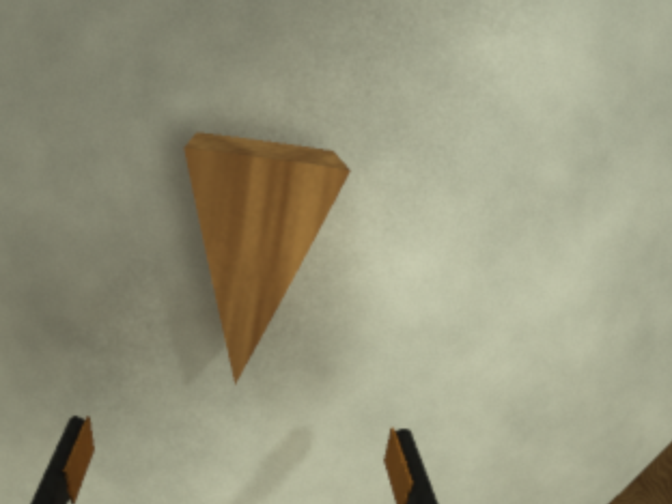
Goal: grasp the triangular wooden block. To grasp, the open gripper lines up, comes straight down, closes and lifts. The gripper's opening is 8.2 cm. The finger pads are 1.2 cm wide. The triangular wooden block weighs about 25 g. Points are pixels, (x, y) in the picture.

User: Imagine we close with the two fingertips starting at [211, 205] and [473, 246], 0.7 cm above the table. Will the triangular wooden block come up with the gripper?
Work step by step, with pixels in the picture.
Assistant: Way in: a finger hits the triangular wooden block at [203, 238].
Answer: No
